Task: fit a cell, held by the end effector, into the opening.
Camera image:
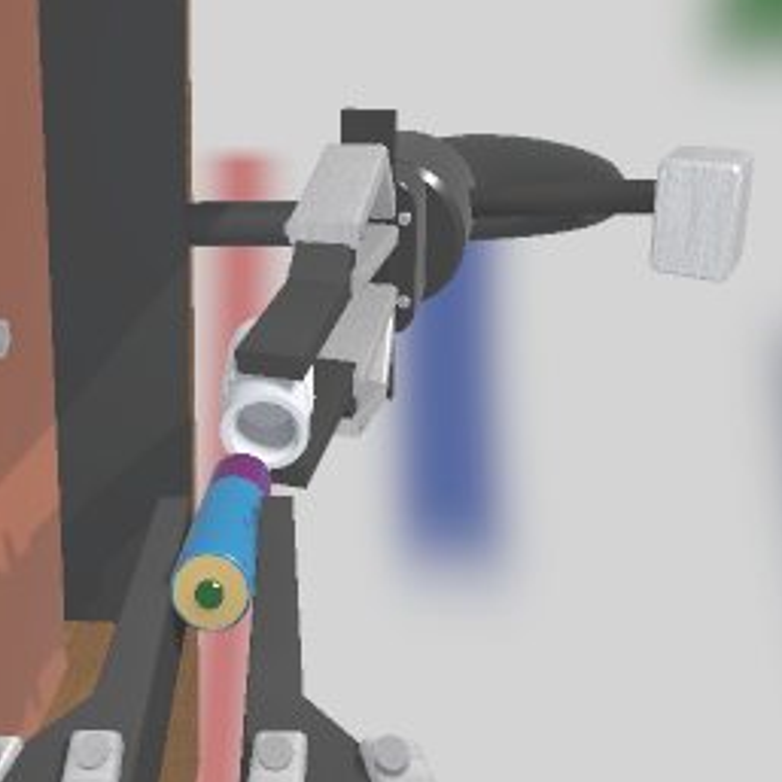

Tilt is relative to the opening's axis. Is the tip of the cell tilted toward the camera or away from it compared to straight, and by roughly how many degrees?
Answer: Away from the camera, 17°

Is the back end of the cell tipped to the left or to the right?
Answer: left

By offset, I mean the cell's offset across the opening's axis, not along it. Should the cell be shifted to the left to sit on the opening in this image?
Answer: No

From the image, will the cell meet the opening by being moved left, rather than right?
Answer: No

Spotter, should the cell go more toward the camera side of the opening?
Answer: Yes

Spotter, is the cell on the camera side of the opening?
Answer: No

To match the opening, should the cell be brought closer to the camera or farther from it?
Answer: Closer
